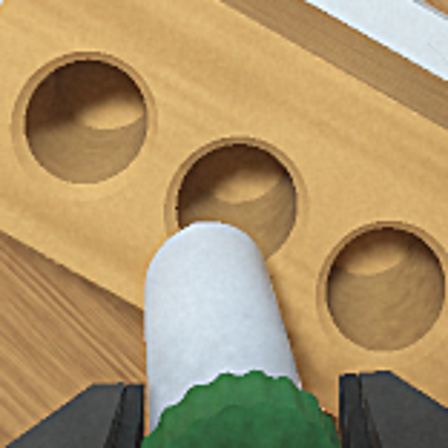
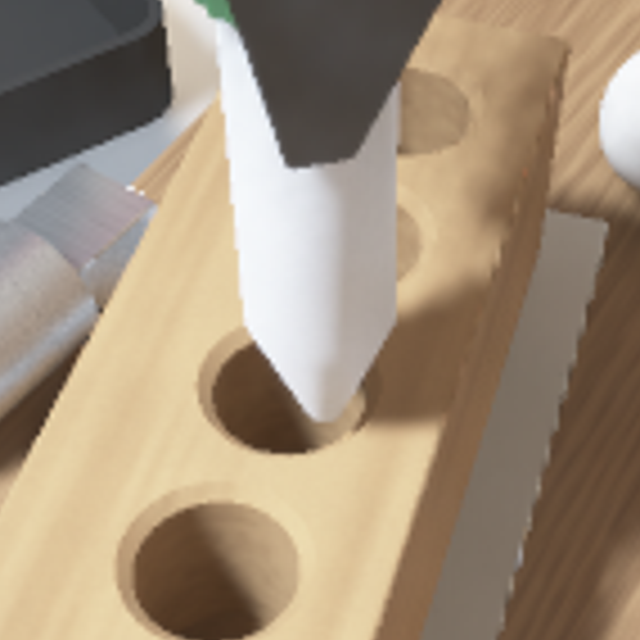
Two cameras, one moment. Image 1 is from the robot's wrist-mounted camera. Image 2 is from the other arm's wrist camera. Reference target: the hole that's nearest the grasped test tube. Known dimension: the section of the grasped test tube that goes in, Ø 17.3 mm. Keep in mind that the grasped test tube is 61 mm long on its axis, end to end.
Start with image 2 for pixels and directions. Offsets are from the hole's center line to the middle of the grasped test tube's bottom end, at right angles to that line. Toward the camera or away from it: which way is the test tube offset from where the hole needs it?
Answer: Toward

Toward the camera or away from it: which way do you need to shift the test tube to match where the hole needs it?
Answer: Away

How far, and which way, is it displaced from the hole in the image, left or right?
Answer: 4 mm right

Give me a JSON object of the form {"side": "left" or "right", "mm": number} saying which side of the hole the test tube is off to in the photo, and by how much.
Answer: {"side": "right", "mm": 4}

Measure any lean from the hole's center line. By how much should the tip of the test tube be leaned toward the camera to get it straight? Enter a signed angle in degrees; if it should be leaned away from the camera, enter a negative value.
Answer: -6.7°

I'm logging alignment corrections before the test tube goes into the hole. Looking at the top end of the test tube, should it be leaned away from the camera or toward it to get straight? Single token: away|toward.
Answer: toward

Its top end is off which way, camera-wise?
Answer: Away from the camera.
